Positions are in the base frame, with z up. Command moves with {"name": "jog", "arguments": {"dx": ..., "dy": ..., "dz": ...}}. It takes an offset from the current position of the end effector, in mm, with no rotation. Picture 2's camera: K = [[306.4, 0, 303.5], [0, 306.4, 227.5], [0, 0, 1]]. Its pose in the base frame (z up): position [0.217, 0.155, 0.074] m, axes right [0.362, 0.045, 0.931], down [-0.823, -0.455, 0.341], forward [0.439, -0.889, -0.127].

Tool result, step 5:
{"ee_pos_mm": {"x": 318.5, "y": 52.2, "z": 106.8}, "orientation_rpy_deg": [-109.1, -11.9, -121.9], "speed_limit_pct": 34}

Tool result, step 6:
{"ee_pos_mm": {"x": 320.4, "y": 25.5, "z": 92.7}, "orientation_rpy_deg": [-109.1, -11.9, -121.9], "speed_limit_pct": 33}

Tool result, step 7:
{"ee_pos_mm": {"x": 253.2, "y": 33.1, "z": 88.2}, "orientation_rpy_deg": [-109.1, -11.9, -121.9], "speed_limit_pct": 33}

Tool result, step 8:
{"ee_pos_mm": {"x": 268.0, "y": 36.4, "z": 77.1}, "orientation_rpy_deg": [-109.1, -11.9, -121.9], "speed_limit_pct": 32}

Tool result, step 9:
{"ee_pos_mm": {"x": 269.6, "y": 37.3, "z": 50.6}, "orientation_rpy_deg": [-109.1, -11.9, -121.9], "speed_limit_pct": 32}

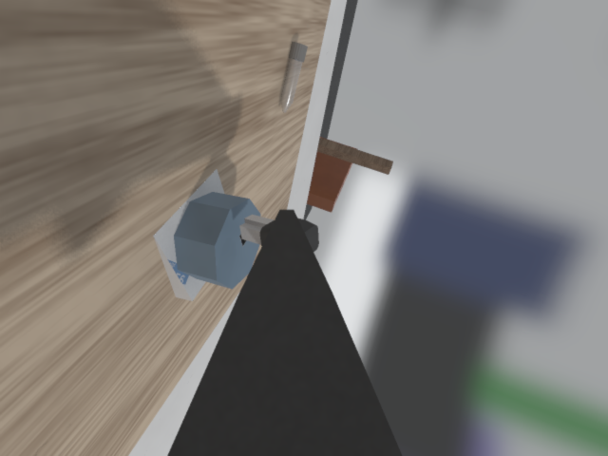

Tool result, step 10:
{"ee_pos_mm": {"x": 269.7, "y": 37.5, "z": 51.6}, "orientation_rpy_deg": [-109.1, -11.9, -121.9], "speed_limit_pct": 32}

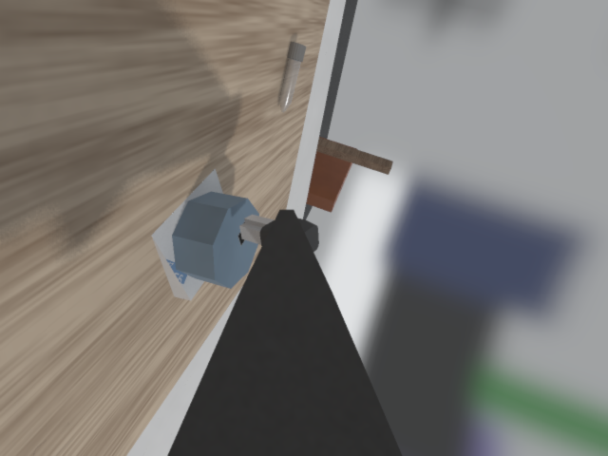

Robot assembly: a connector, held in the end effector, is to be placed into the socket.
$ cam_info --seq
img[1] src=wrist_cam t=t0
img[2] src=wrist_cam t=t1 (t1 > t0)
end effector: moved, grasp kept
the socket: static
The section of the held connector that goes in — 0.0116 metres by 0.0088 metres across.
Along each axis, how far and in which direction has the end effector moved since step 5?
{"x": -48.8, "y": -14.7, "z": -55.2}

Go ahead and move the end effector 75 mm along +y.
{"name": "jog", "arguments": {"dx": 0.0, "dy": 75.0, "dz": 0.0}}

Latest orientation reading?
[-109.1, -11.9, -121.9]
